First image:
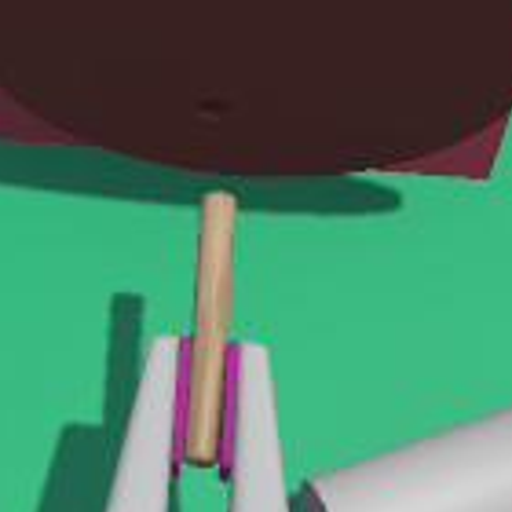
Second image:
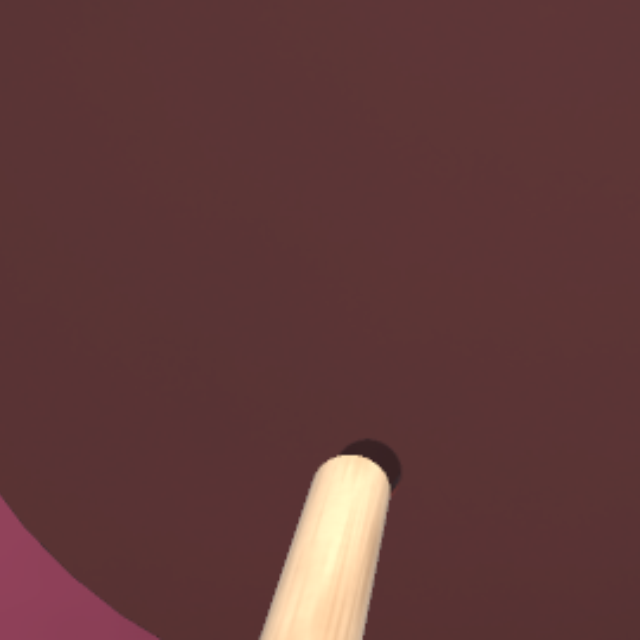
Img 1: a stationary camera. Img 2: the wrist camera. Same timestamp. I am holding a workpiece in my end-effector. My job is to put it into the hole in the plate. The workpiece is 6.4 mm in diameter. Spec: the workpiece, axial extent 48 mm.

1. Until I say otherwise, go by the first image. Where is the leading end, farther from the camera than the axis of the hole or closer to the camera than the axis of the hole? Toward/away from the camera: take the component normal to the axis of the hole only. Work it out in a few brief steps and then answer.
The first image: leading end at (218, 197), hole at (212, 109)
The second image: leading end at (351, 487), hole at (367, 472)
Let g be the gap along the axis, d the offset away from the first image's camera, and s the offset to the right in the first image
s ≈ 2.3 mm
In the first image it looks 15.5 mm out along the axis: 0.87 g + 0.49 d = 15.5
In the second image it looks 1.4 mm out along the axis: 0.45 g + 0.85 d - 0.28 s = 1.4
Solving: g = 23.5 mm, d = -10.0 mm
Final answer: Closer
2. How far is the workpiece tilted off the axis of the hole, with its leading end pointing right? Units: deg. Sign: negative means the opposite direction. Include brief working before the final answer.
Leading end at (218, 197)
30 mm back along its center line: (207, 359)
If it were straight, that would be at (207, 355)
The difference has a component of 0.0 px right
At about 5.81 px/mm, that's 0.0 / 5.81 = 0.0 mm
Its tail end leans asin(0.0 / 30) = 0° that way
Final answer: 0
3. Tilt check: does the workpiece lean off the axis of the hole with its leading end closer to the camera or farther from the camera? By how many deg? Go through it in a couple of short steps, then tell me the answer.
If it were straight, the workpiece would be seen about 63° from end-on
It's seen about 67° from end-on
Its tail end leans 67 - 63 = 4° farther from the camera, so its leading end points closer to the camera
Final answer: Closer, 4 degrees
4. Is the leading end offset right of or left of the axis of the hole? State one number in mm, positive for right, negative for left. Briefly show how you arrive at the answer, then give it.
Leading end at (218, 197), hole at (212, 109)
Gap along the axis ≈ 23.4 mm
Pushed straight in, it lands at (226, 84)
Its miss has a component of 12.4 px right
Scale that way ≈ 5.3 px/mm
Offset = 12.4 / 5.3 = 2.3 mm
Final answer: +2.3
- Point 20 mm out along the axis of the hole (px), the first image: (205, 204)
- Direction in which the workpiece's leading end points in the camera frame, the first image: [0.06, -0.85, 0.53]
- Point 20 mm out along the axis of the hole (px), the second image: (336, 581)
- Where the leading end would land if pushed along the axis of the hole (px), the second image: (385, 378)
